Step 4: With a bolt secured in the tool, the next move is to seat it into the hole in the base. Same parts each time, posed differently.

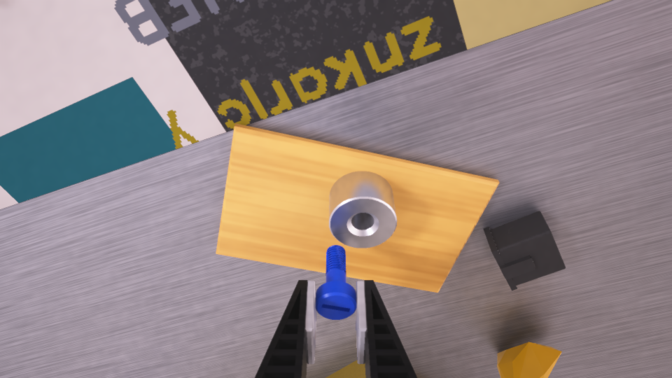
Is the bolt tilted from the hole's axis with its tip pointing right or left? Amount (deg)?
0°

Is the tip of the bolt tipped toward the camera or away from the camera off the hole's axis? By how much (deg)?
0°

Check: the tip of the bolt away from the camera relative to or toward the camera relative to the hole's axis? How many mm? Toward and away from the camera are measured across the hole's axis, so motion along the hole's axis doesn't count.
Away, 11 mm

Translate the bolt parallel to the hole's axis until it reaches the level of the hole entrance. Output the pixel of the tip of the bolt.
x=335, y=251

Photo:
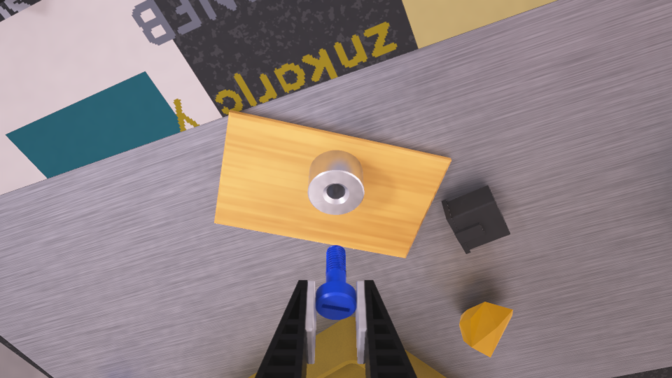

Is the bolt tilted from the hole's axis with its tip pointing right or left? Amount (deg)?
0°

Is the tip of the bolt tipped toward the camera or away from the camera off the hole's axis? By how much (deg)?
0°

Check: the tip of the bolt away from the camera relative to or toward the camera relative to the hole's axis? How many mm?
0 mm

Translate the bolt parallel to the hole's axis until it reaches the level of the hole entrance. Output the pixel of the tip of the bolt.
x=335, y=193

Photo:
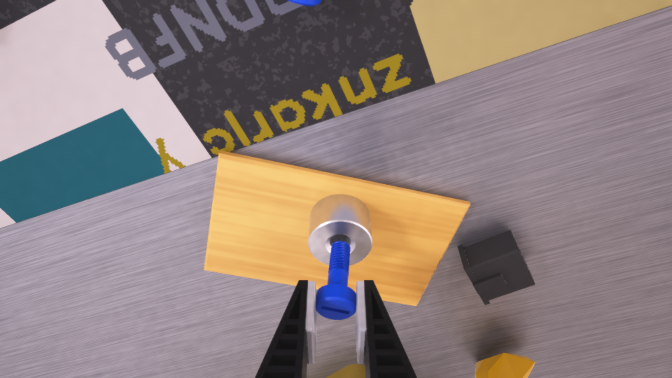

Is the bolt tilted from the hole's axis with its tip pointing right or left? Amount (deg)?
Right, 4°

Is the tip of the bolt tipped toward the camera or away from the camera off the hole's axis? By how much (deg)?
Toward, 8°

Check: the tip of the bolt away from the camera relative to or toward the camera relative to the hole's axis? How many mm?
Toward, 3 mm

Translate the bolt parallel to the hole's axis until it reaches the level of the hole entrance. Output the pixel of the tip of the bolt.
x=340, y=239

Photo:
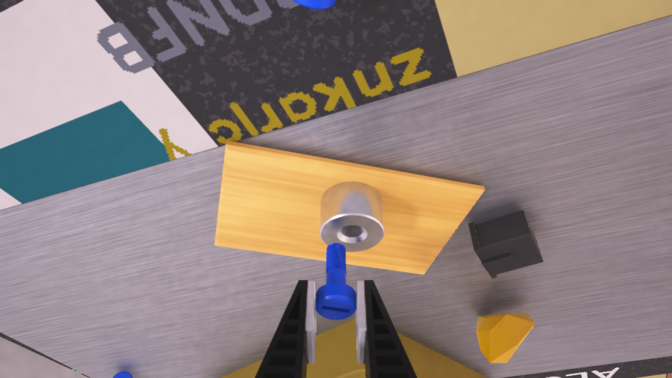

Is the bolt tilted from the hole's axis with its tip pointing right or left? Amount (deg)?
0°

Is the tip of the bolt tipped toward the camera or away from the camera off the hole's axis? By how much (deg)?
Away, 7°

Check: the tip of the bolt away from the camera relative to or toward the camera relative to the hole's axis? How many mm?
Away, 1 mm

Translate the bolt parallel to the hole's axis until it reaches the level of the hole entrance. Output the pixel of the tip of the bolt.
x=336, y=236

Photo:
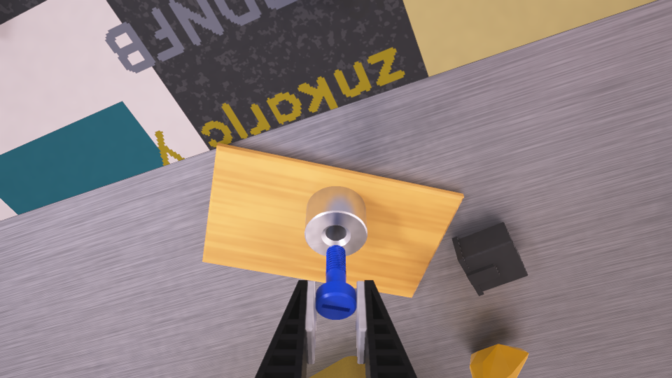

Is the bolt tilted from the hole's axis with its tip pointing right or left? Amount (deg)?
0°

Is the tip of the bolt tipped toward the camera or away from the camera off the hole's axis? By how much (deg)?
0°

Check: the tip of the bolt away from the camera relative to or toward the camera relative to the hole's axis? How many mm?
0 mm

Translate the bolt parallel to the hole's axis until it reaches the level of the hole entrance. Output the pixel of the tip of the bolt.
x=335, y=236

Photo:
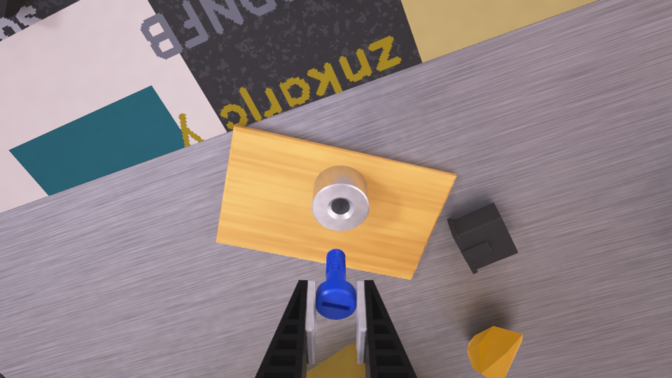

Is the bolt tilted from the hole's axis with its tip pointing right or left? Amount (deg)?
0°

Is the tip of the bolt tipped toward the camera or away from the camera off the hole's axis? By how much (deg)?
Away, 1°

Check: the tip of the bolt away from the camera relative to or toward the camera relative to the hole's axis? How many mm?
Away, 1 mm

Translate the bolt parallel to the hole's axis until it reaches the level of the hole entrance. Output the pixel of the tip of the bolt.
x=335, y=211
